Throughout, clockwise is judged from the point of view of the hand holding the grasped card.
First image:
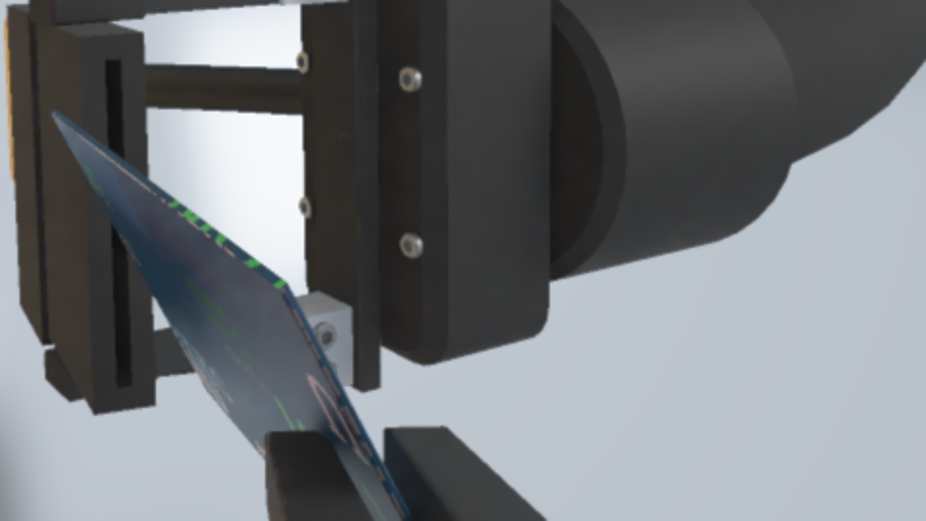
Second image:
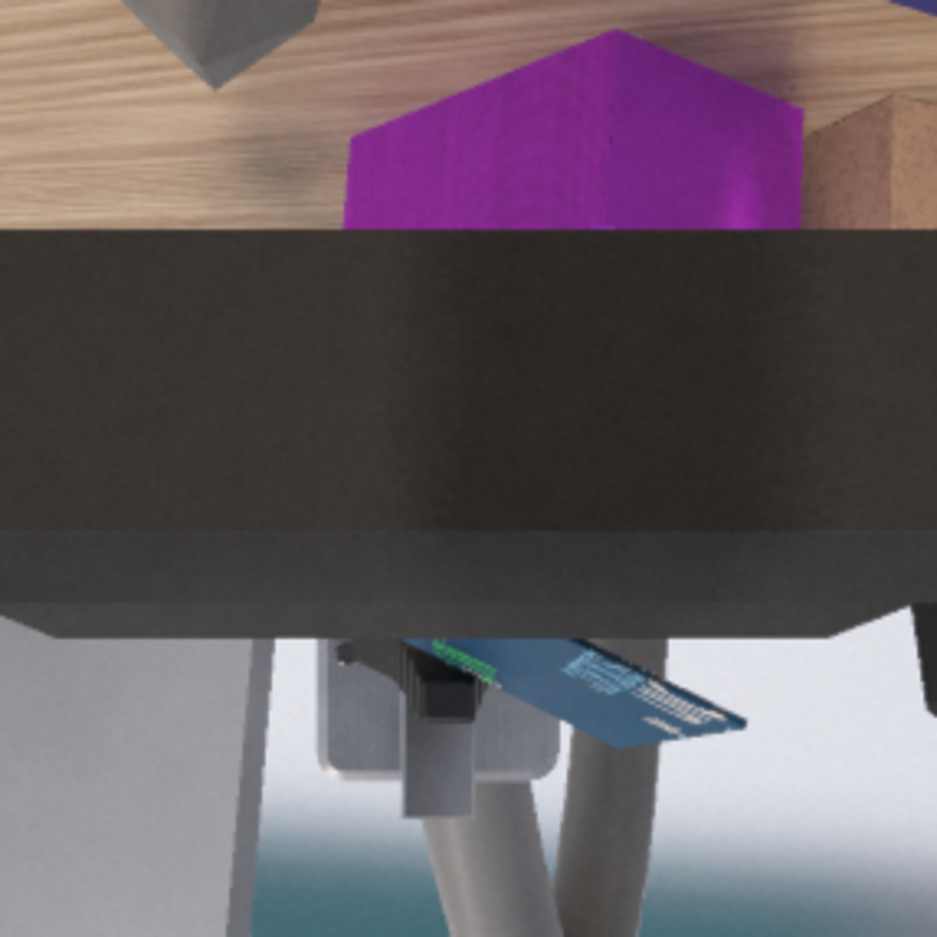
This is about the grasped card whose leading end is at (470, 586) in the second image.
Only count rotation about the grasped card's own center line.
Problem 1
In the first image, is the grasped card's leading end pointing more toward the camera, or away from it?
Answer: away
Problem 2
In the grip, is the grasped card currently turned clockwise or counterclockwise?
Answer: counterclockwise
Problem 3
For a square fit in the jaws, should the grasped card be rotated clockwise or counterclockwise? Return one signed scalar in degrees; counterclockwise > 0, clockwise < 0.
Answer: -27
